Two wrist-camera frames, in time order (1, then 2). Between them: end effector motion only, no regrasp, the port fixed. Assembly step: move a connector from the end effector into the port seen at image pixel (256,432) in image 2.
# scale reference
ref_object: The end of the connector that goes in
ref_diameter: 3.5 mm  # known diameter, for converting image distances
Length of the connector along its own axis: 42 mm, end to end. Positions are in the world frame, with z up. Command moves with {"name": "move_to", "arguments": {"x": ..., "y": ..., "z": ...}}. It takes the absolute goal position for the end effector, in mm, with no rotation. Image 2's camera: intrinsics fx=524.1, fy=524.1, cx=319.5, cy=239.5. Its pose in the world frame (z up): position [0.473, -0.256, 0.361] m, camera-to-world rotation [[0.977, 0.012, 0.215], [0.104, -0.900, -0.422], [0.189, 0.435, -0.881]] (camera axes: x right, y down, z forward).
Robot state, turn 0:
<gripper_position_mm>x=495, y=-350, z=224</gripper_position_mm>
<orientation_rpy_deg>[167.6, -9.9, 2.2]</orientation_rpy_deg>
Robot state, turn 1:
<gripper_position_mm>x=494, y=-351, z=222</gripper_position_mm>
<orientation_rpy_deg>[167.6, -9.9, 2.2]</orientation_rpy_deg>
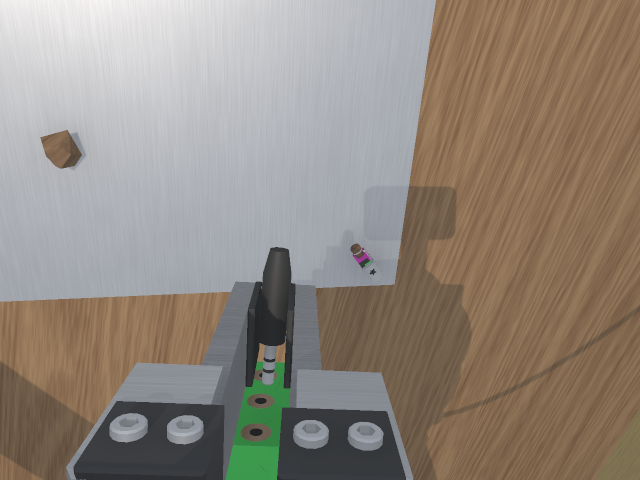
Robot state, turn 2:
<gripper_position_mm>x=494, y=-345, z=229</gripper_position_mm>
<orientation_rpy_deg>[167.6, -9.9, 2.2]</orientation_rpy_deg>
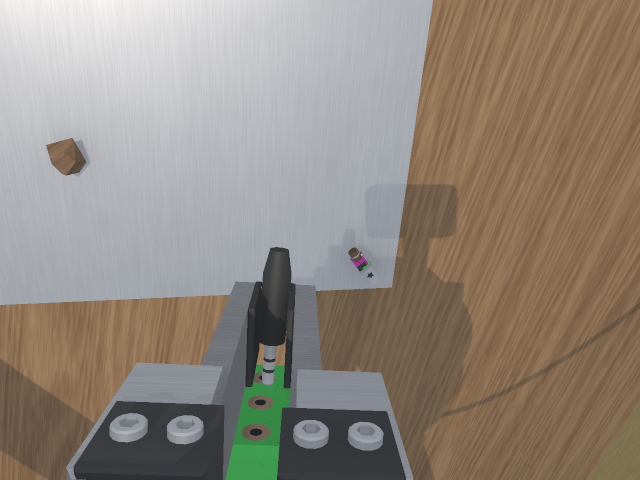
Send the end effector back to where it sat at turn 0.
{"name": "move_to", "arguments": {"x": 495, "y": -350, "z": 224}}
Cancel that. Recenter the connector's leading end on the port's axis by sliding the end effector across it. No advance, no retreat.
{"name": "move_to", "arguments": {"x": 491, "y": -344, "z": 234}}
